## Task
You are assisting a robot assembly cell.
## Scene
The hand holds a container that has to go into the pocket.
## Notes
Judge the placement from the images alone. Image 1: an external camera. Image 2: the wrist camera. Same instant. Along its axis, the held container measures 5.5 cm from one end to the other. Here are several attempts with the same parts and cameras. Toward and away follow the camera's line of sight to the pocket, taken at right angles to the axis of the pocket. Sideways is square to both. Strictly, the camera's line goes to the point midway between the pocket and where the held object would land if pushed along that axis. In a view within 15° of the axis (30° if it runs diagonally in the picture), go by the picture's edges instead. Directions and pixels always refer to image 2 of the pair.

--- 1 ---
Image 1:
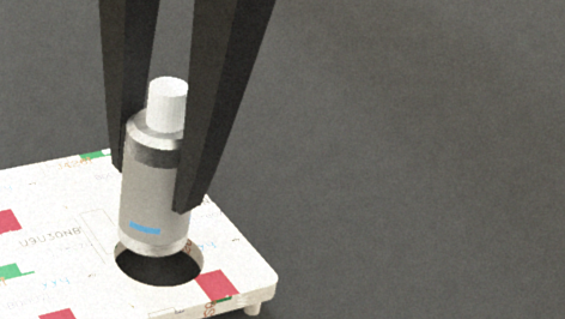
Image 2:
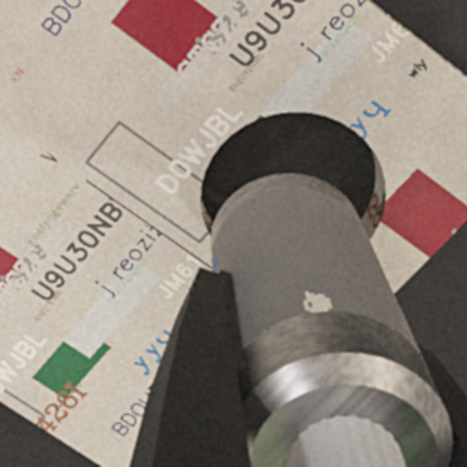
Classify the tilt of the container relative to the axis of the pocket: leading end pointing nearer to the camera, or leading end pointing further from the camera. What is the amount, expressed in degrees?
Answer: Further, 0.1 degrees

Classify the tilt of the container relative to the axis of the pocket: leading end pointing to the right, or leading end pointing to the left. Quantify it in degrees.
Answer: Right, 0.1 degrees

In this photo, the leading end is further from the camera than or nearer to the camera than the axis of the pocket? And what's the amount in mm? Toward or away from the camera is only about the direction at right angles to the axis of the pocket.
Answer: Further, 1.3 mm

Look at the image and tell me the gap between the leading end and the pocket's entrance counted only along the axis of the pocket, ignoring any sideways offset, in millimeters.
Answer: 8.0 mm

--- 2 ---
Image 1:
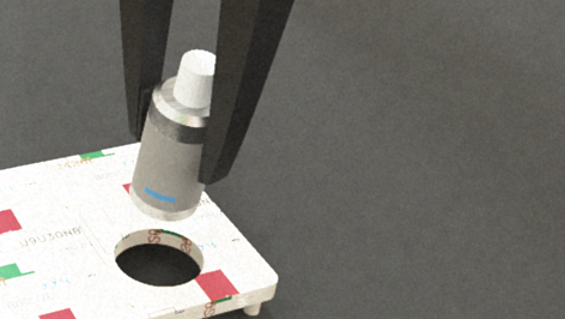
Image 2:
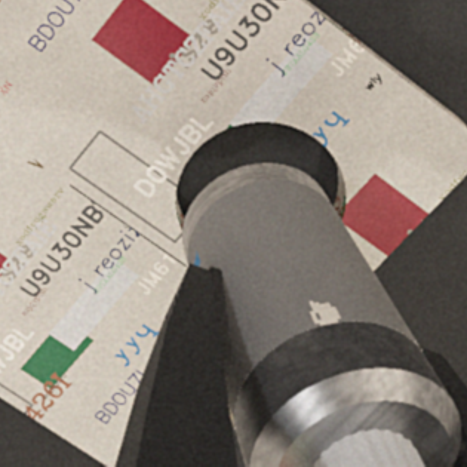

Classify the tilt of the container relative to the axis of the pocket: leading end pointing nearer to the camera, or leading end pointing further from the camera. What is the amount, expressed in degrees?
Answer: Nearer, 7.3 degrees

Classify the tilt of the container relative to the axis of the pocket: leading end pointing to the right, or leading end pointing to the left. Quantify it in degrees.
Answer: Left, 7.3 degrees

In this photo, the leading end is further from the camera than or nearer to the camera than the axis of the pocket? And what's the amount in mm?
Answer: Nearer, 6.4 mm

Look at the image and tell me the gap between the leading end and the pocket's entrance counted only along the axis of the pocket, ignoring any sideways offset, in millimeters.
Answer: 17.8 mm

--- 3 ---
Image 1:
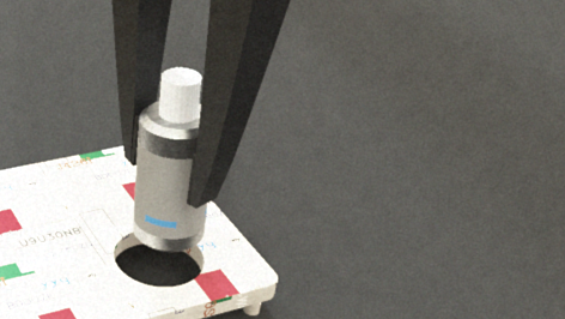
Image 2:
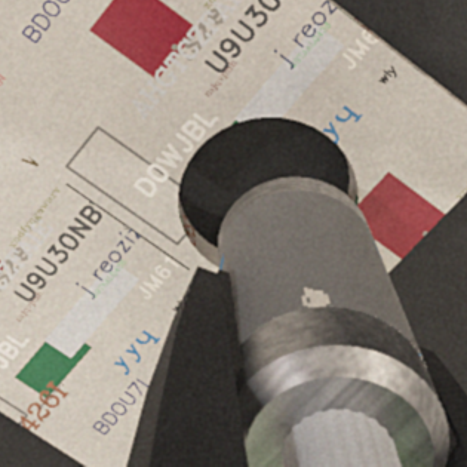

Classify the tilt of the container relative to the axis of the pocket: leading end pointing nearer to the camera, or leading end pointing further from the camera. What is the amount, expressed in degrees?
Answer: Further, 2.2 degrees

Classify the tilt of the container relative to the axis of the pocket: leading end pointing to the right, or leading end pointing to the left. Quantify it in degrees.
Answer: Right, 2.2 degrees

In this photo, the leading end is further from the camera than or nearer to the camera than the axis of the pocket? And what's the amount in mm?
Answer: Further, 1.5 mm

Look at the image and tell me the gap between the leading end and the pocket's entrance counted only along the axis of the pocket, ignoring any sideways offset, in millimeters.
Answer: 10.8 mm

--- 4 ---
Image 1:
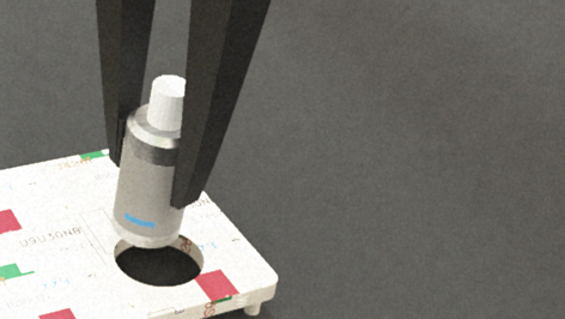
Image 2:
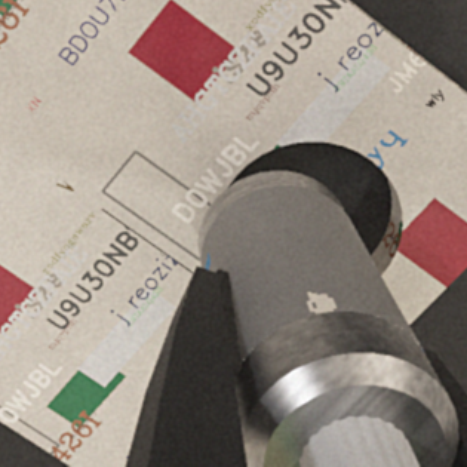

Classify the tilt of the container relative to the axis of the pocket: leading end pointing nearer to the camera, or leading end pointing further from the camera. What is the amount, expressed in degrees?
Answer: Nearer, 2.4 degrees

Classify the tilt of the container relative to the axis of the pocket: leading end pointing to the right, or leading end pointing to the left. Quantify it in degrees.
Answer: Left, 3.6 degrees

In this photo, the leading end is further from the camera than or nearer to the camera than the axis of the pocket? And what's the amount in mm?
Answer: Nearer, 4.5 mm

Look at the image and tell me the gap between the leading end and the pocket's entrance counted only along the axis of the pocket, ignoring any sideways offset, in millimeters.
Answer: 6.6 mm

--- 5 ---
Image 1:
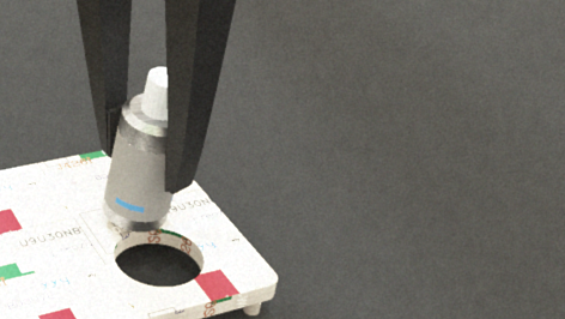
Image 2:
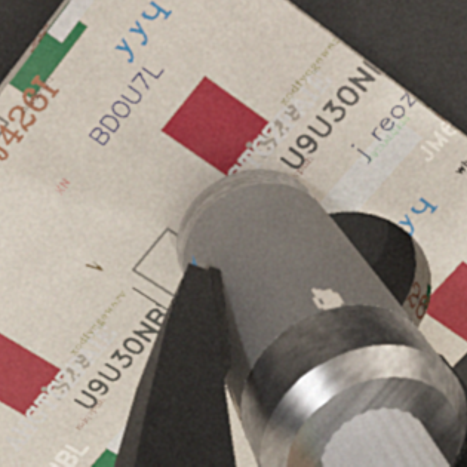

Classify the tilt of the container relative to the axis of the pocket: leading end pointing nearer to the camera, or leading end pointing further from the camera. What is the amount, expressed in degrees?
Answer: Nearer, 3.0 degrees

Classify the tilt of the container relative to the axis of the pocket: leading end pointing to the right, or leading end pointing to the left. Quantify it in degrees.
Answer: Left, 5.9 degrees

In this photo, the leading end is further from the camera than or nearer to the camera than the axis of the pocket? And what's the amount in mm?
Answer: Nearer, 18.2 mm

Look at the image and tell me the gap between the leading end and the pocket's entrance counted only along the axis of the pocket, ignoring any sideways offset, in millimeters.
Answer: 2.3 mm
